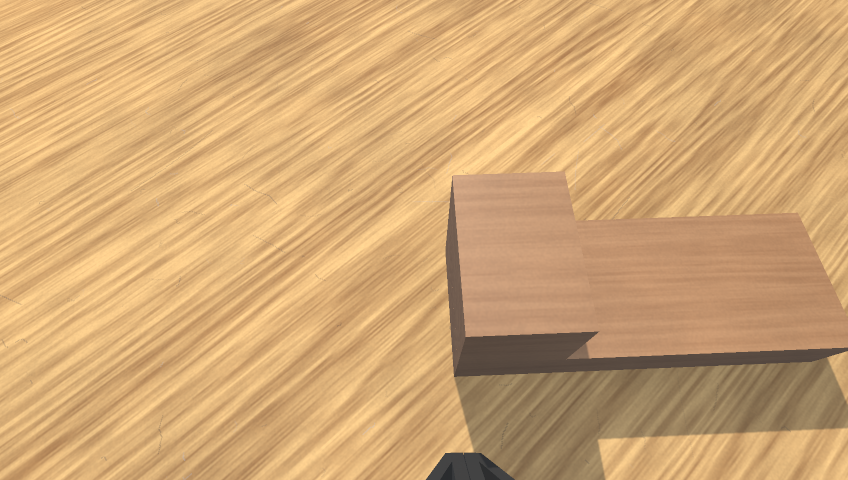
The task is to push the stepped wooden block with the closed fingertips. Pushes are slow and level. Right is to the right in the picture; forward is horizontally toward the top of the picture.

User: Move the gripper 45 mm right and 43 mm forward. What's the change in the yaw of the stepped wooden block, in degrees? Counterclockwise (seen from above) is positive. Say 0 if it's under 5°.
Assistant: 0
